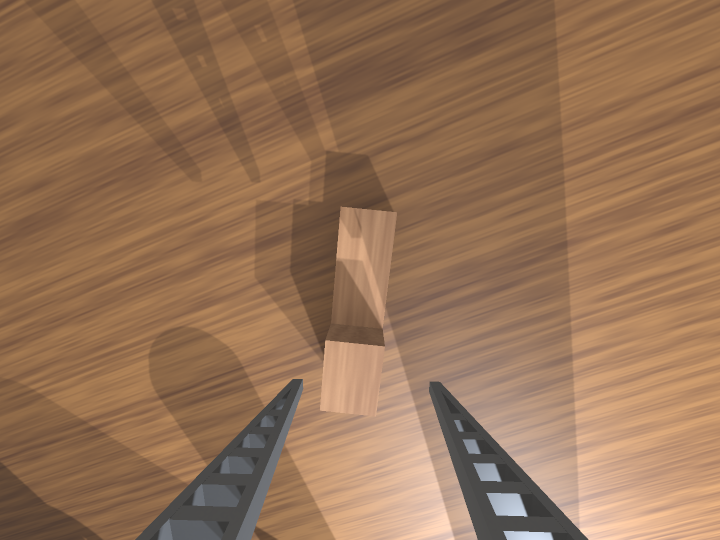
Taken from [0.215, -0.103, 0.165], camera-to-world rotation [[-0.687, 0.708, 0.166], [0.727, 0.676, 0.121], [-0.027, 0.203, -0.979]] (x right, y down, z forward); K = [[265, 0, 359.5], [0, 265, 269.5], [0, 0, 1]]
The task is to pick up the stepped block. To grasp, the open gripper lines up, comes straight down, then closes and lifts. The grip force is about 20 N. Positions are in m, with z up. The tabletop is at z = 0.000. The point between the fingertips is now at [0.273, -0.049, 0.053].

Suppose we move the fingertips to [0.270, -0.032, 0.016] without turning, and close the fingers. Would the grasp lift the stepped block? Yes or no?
No

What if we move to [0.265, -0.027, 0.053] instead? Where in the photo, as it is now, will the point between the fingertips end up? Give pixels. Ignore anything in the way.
[409, 402]

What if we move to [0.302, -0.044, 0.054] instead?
[331, 430]
